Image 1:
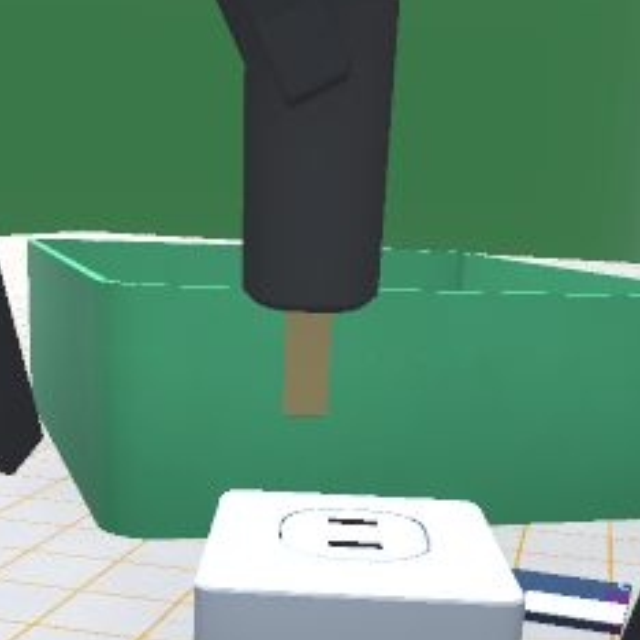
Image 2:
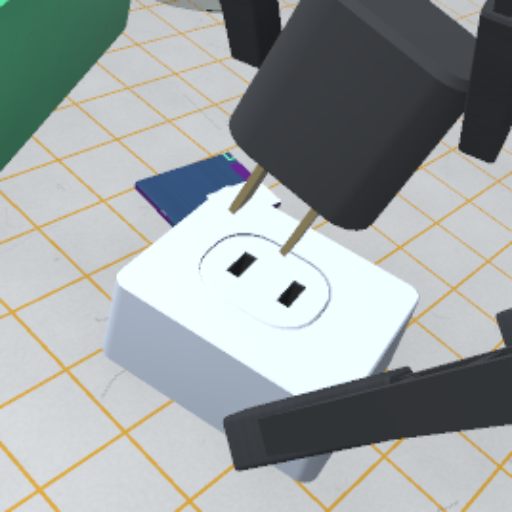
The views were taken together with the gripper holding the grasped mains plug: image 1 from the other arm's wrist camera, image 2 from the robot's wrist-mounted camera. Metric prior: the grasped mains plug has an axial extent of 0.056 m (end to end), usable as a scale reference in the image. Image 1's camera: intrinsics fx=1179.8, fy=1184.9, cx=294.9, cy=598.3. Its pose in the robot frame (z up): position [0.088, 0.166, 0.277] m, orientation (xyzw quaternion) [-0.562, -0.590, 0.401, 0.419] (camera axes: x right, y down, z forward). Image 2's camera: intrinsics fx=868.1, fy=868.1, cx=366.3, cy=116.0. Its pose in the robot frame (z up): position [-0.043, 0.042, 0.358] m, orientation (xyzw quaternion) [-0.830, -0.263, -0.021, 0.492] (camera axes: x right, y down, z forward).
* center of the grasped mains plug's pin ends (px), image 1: (304, 397)
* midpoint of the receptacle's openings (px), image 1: (354, 532)
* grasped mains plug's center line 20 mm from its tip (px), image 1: (310, 263)
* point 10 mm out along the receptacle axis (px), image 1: (358, 468)
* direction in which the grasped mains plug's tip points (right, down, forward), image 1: [-0.03, 0.84, 0.54]
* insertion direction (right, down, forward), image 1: [-0.04, 0.94, 0.33]
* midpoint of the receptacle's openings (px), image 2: (266, 278)
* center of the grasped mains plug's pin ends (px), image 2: (263, 226)
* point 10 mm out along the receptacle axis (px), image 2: (277, 244)
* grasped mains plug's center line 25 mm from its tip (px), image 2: (322, 142)
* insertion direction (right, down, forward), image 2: [-0.29, 0.81, 0.52]
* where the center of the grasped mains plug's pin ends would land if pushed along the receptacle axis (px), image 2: (240, 298)
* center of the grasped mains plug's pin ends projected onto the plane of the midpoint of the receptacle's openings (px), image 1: (298, 528)

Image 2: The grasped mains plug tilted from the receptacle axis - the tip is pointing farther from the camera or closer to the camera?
farther

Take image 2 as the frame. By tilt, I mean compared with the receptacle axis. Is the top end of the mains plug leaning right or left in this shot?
Right.

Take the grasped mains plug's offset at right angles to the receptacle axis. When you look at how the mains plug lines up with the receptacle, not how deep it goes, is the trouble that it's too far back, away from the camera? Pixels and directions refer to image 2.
No

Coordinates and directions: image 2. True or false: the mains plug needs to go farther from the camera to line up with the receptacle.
True

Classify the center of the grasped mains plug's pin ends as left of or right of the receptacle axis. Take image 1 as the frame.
left

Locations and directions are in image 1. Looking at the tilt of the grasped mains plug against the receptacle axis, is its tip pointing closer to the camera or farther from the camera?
farther

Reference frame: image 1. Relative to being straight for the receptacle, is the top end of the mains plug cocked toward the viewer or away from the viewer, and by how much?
Toward the viewer, 14°
